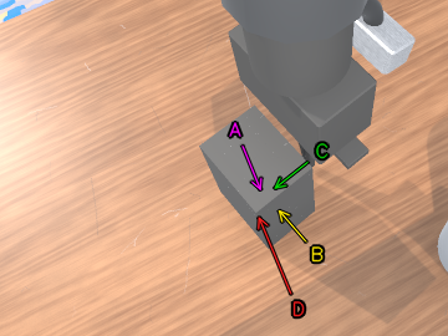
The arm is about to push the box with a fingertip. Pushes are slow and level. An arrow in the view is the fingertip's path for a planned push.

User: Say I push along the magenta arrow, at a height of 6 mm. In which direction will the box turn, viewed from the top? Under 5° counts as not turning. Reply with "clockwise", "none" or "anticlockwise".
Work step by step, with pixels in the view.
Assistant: The push goes from (242, 145) to (260, 189).
In the view, it goes mostly down.
The center of mass is at (261, 181). Projected to the push's height, it's at (266, 198).
The push's line passes through the center of mass.
Pushing down, through the center of mass, slides it with almost no turn.
Answer: none
